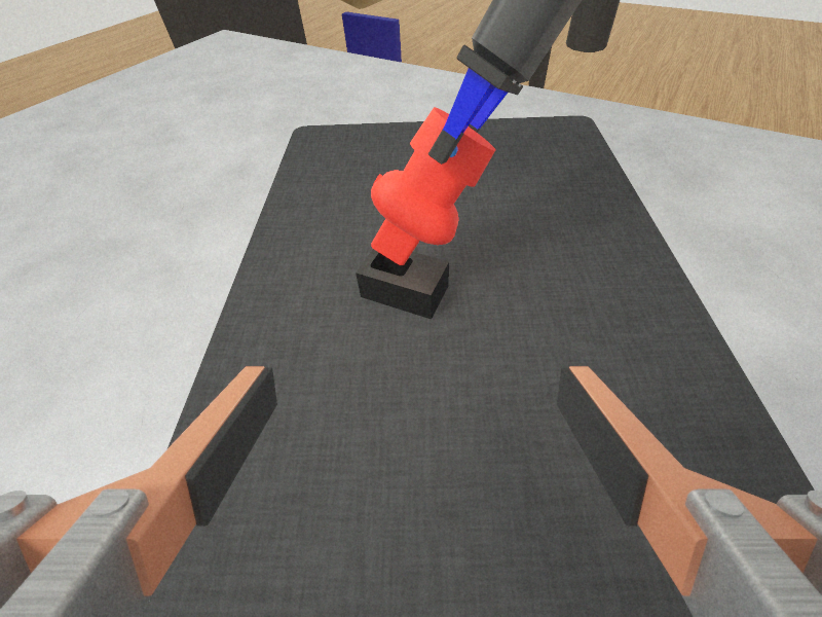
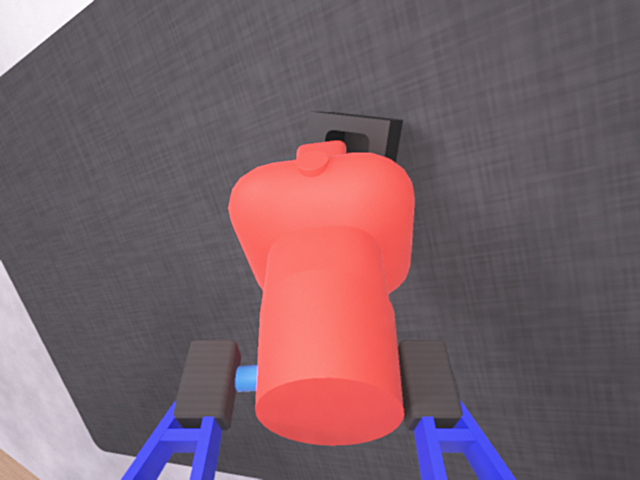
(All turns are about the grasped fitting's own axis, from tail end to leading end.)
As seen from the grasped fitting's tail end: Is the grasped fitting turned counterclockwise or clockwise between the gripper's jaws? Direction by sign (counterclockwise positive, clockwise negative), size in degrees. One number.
8
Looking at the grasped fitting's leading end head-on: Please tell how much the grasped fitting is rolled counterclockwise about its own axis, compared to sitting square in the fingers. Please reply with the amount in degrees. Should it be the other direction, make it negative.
-8
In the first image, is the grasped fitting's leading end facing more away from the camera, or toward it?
away
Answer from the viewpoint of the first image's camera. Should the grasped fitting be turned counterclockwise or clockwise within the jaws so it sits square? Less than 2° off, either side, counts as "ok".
clockwise
